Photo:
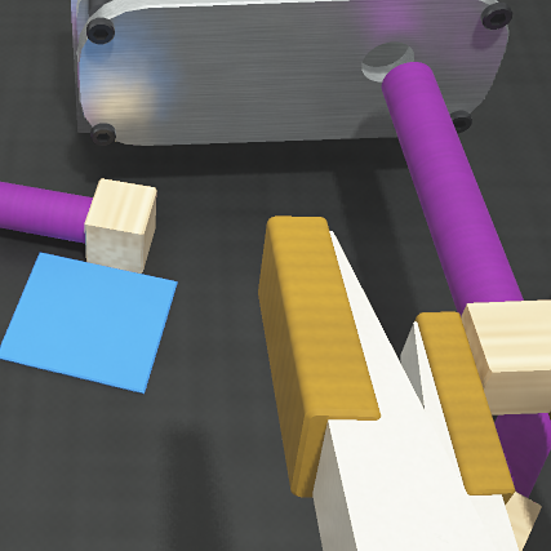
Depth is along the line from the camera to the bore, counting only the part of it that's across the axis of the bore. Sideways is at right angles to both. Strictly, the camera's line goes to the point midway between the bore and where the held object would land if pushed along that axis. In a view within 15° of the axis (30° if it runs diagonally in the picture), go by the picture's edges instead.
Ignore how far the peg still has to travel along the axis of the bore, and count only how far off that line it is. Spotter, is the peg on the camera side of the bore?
No
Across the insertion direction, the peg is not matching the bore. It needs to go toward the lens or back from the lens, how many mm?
Toward the lens, 2.2 mm.
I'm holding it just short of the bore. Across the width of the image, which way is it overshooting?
To the right.
